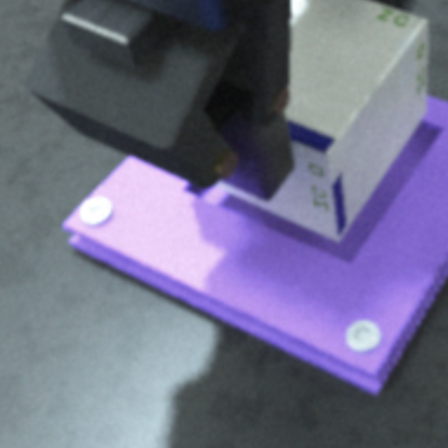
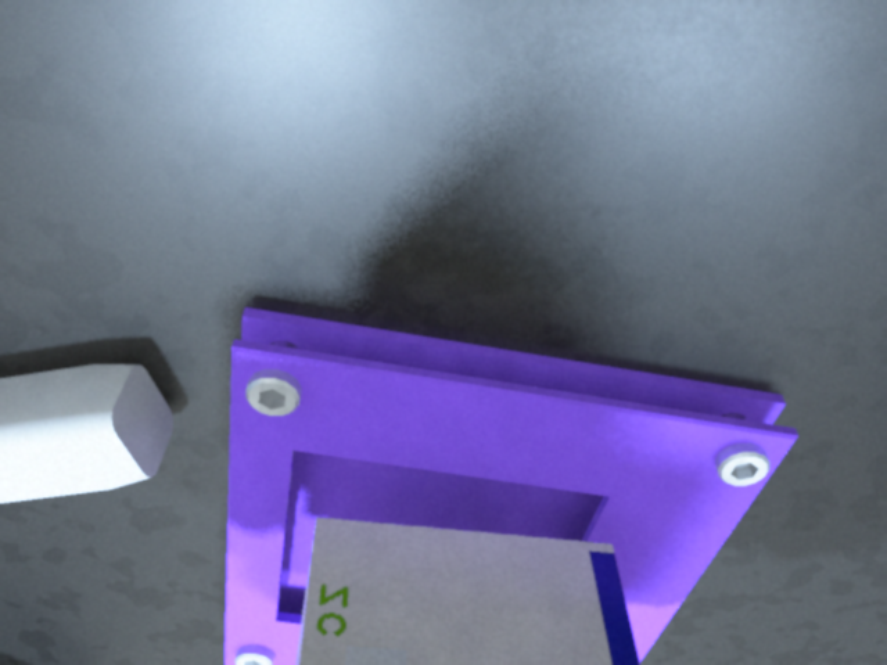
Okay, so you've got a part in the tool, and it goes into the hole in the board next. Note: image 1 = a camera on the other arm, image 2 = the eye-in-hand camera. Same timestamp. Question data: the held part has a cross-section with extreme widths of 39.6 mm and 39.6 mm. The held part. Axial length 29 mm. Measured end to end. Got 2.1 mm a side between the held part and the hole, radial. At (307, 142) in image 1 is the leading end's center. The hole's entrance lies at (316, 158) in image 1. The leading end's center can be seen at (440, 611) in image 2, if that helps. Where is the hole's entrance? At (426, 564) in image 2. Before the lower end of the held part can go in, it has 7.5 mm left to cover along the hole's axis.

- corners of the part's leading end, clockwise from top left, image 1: (281, 60), (423, 114), (337, 240), (186, 172)
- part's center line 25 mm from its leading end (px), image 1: (295, 63)
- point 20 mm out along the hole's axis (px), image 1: (307, 95)
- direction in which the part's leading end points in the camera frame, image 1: [0.04, 0.66, 0.75]
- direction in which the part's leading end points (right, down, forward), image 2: [-0.04, -0.63, 0.78]
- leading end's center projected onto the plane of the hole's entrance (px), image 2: (442, 567)
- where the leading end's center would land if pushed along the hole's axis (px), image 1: (310, 165)

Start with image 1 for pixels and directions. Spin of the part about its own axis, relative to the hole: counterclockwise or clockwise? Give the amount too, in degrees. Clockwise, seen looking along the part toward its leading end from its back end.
0 deg

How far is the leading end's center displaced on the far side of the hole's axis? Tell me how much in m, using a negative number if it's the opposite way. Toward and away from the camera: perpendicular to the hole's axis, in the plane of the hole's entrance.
-0.0018

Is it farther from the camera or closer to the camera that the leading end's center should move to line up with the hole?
farther

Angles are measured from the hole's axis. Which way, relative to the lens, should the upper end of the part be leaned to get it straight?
Away from the lens

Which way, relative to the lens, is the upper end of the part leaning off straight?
Toward the lens

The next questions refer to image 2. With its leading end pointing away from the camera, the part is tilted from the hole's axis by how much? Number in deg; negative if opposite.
+2

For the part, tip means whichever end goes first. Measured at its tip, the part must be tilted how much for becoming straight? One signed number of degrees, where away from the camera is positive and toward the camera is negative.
-2°
